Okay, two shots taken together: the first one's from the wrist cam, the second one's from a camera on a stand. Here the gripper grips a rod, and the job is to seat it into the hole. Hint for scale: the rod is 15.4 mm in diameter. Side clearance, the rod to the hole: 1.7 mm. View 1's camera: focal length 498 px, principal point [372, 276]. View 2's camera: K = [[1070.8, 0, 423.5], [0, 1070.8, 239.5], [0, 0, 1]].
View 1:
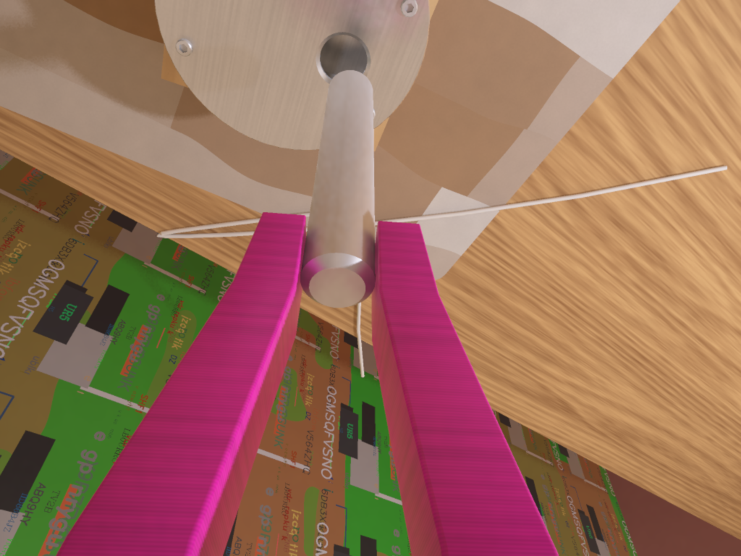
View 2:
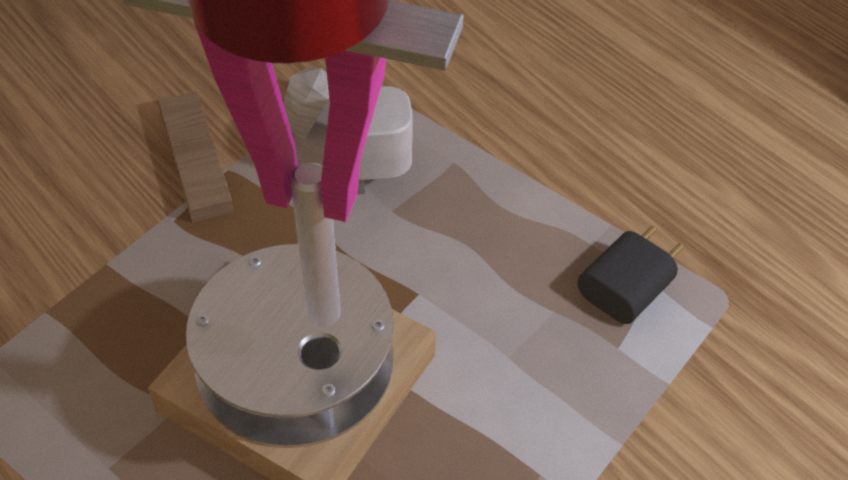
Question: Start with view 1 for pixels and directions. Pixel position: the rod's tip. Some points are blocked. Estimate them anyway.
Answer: [350, 90]
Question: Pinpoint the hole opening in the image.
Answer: [343, 61]
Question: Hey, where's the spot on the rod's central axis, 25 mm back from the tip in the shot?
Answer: [348, 123]
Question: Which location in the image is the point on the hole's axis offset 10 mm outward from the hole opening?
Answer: [342, 70]
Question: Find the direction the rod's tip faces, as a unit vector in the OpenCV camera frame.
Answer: [0.00, -0.68, 0.73]
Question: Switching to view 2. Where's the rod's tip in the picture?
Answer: [324, 315]
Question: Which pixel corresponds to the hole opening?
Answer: [319, 350]
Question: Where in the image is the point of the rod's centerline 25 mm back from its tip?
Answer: [320, 283]
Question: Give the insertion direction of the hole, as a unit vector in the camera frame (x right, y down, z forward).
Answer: [-0.02, 0.63, 0.78]
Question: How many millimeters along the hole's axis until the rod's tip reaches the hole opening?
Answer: 30.2 mm
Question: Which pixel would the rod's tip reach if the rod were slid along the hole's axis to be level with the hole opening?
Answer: [327, 351]
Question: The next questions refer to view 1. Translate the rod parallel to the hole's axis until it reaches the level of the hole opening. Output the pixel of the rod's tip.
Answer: [352, 59]
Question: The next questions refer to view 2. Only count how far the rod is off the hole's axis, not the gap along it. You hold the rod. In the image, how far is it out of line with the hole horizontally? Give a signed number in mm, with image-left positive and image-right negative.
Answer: -3.7 mm
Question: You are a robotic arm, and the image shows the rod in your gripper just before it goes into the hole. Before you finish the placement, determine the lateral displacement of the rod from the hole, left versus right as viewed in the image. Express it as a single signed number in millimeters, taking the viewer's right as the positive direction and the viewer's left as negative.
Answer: +3.7 mm
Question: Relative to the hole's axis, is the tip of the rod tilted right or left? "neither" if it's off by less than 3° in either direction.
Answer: neither
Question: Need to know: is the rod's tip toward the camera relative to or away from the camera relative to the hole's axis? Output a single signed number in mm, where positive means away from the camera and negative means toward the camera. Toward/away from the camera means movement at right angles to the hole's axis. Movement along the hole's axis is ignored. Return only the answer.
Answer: -0.6
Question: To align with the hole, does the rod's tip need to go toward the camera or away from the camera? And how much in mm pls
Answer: 0.6 mm away
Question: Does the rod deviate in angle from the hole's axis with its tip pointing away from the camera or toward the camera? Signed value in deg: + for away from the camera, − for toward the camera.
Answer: 1
